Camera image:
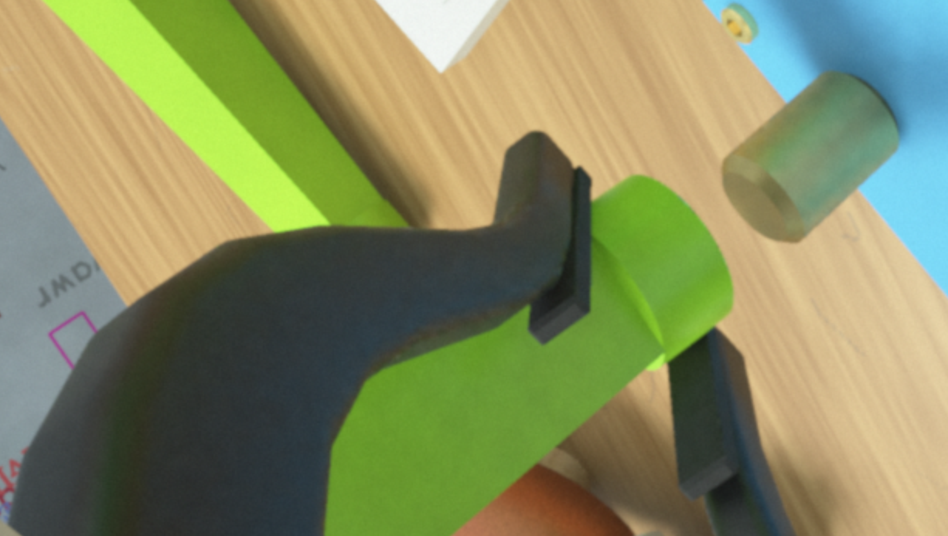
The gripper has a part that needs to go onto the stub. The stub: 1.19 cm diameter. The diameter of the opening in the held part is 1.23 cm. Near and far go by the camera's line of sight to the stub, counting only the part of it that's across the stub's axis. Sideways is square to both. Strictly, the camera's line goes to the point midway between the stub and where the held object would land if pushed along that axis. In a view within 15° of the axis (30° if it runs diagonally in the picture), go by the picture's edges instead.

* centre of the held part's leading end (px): (677, 245)
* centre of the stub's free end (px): (753, 207)
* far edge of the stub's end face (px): (741, 217)
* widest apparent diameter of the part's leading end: 170 px
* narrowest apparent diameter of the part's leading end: 68 px
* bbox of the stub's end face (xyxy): [722, 172, 786, 241]
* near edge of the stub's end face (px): (767, 195)
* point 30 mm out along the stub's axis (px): (540, 399)
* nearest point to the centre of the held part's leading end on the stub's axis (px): (687, 267)
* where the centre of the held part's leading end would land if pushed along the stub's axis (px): (745, 185)

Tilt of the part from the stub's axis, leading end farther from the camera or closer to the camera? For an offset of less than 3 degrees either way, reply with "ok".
farther

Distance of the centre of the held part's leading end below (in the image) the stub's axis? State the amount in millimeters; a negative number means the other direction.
-2.3

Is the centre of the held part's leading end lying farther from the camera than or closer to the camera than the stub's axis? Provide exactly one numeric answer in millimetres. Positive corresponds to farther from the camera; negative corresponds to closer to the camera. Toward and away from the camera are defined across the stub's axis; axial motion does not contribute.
-2.1
